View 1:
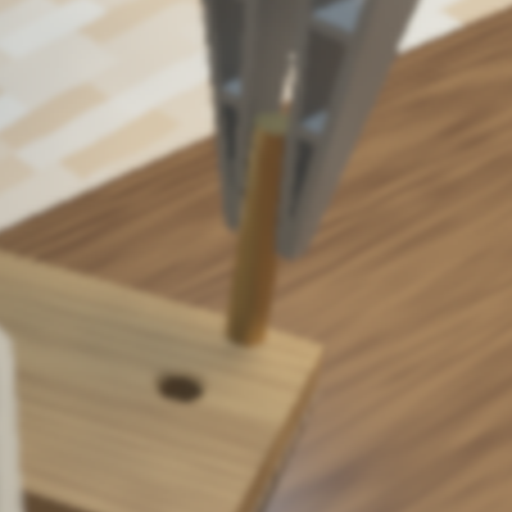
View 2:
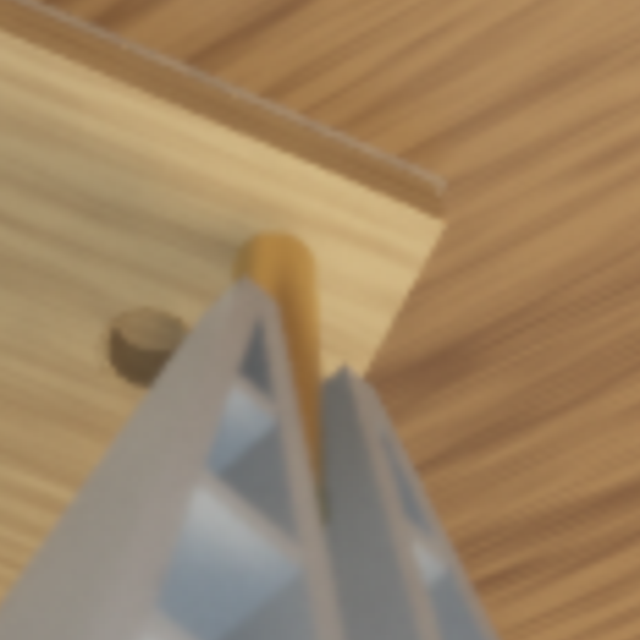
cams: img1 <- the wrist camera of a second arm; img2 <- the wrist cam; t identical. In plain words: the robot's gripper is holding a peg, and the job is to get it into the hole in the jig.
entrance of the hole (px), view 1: (180, 385)
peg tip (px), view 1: (244, 335)
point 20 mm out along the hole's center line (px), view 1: (194, 286)
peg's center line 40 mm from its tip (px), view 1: (276, 131)
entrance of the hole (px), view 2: (148, 354)
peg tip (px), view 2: (274, 270)
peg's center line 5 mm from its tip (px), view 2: (274, 293)
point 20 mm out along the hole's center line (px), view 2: (132, 460)
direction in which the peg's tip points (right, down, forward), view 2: [-0.01, -0.45, 0.89]
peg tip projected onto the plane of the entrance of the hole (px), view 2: (275, 254)
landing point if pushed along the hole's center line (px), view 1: (242, 352)
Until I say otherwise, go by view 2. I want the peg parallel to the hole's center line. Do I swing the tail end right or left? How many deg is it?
0 degrees
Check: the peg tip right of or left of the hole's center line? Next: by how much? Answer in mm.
right, 11 mm
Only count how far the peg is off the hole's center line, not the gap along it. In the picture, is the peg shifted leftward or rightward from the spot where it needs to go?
It's shifted rightward.
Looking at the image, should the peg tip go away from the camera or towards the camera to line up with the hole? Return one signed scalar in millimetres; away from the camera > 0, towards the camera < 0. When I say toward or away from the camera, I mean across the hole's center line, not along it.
11
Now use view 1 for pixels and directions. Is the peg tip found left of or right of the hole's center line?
right
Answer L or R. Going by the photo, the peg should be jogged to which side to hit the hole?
L
